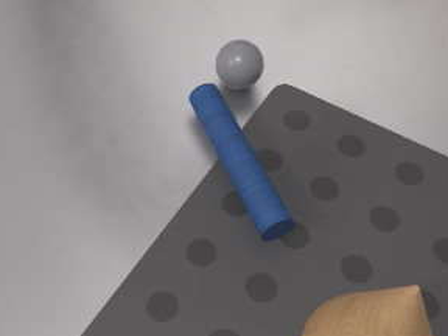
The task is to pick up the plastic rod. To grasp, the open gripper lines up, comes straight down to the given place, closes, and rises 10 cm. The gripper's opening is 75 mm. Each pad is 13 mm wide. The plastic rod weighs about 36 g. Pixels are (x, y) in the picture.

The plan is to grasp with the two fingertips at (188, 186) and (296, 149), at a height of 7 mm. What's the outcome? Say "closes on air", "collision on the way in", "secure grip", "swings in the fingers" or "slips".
secure grip
